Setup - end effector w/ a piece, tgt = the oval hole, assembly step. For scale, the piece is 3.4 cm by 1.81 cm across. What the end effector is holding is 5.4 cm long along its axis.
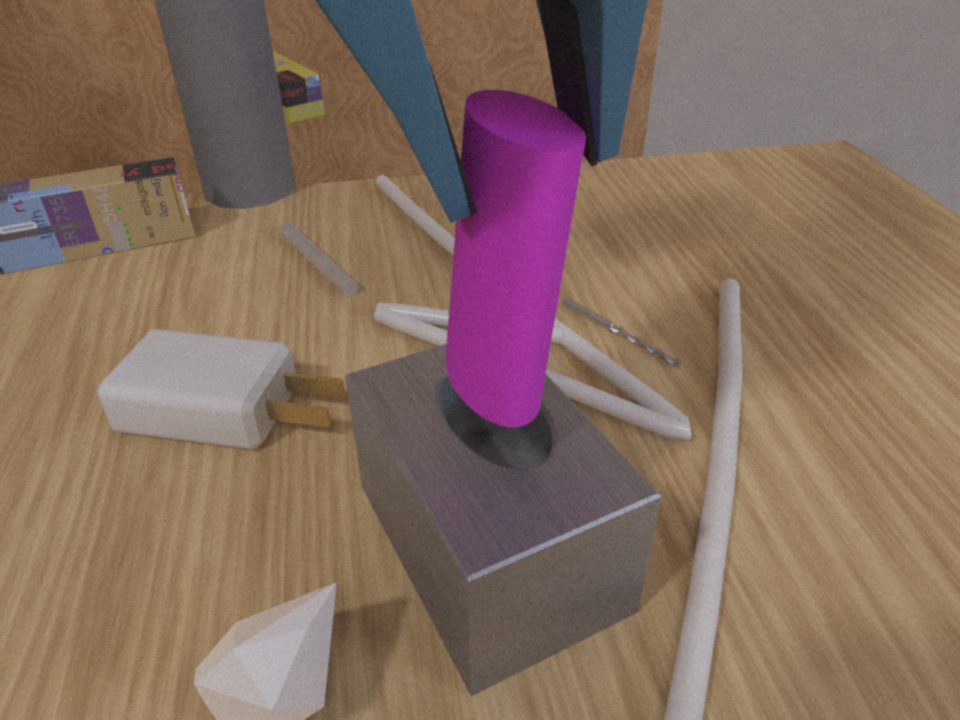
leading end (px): [491, 375]
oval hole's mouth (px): [493, 411]
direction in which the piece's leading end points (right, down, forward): [-0.09, 0.83, 0.55]
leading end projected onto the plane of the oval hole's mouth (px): [491, 417]
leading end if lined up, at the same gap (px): [493, 369]
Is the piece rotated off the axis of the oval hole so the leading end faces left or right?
left
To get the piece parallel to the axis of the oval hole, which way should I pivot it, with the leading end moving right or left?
right
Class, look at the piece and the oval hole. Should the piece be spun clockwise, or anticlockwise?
anticlockwise
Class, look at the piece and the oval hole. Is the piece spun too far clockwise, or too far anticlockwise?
clockwise
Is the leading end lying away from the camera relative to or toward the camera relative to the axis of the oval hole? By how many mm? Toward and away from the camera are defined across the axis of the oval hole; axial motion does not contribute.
1.9 mm toward
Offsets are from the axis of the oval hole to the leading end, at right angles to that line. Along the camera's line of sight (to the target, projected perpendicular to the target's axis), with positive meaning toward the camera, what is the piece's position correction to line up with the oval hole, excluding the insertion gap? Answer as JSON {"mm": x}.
{"mm": -1.9}
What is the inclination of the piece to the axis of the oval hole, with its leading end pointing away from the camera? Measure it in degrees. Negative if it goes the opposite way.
-3.6
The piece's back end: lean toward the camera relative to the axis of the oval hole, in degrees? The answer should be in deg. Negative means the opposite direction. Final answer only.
-3.6
